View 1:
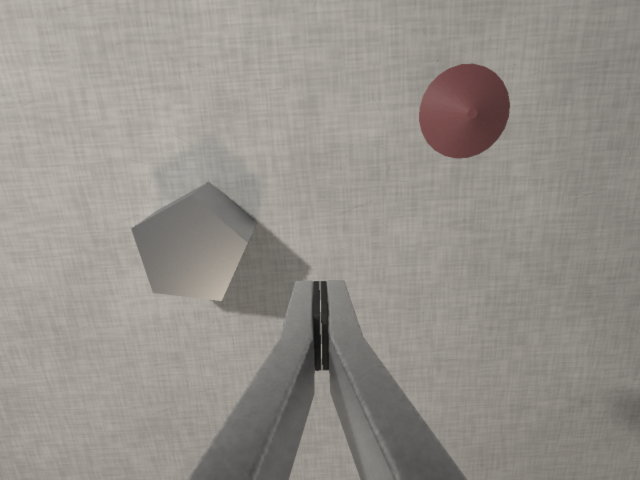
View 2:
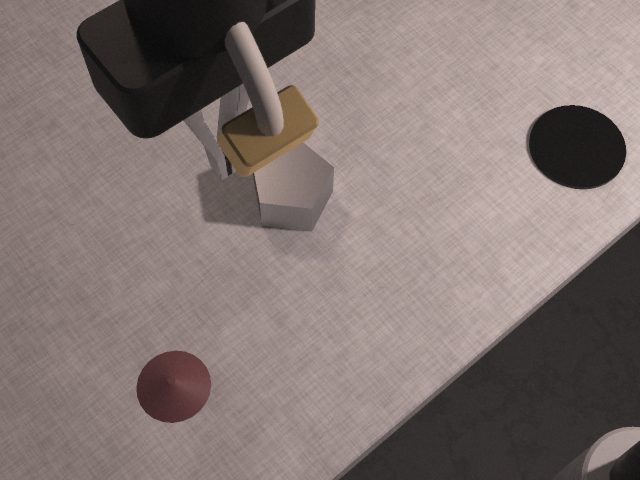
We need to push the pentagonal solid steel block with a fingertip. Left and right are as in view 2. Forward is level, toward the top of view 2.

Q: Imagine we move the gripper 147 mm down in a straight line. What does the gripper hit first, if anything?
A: Nothing
